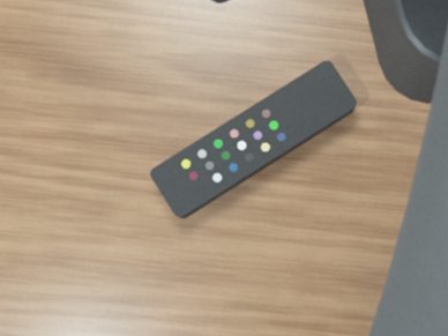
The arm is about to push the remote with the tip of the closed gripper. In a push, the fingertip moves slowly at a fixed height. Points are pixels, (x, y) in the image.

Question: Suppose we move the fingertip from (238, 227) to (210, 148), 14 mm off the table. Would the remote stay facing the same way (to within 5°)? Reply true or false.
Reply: false
